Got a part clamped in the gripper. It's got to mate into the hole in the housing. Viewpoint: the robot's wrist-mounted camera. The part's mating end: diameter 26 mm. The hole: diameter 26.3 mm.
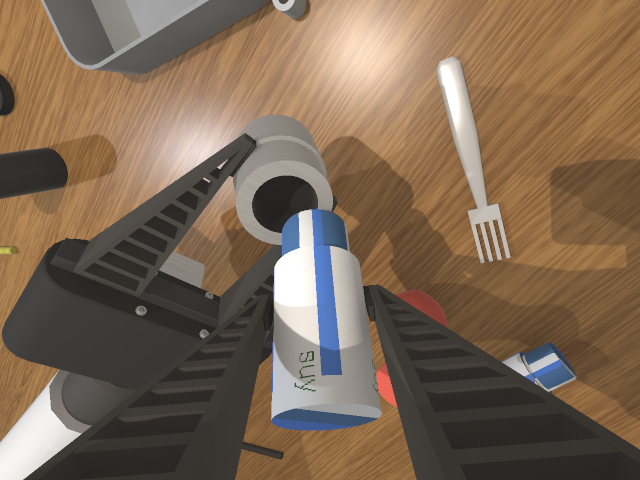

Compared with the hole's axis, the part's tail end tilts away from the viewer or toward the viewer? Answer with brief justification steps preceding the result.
If it were straight, the part would be seen about 35° from end-on
It's seen about 51° from end-on
Its tail end leans 51 - 35 = 16° away from the viewer, so its tip points toward the viewer
So: away
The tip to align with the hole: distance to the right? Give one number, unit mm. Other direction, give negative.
-8.9
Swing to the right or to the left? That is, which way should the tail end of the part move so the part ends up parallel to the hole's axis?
right
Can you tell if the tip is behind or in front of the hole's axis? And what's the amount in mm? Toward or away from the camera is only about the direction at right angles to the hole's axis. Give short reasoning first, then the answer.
Tip at (314, 229), hole at (285, 205)
Gap along the axis ≈ 5.9 mm
Pushed straight in, it lands at (312, 222)
Its miss has a component of 22.2 px away from the viewer
Scale that way ≈ 2.1 px/mm
Offset = 22.2 / 2.1 = 10.6 mm
So: behind, 10.6 mm
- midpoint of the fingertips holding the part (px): (319, 296)
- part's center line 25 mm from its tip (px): (318, 283)
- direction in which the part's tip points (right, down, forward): [-0.06, -0.79, 0.61]
